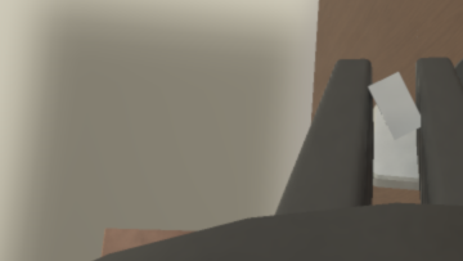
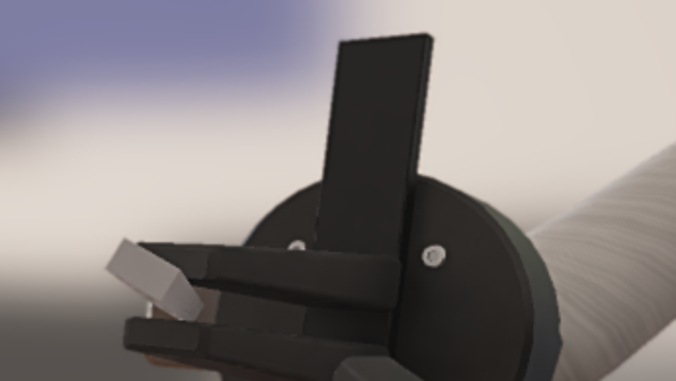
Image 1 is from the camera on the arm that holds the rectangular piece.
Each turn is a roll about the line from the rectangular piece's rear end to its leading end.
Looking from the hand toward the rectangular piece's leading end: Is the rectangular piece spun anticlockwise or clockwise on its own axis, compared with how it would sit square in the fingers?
Anticlockwise
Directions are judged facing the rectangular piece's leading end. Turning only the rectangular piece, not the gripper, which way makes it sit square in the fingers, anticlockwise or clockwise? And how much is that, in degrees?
25° anticlockwise
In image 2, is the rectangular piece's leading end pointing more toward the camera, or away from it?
Toward
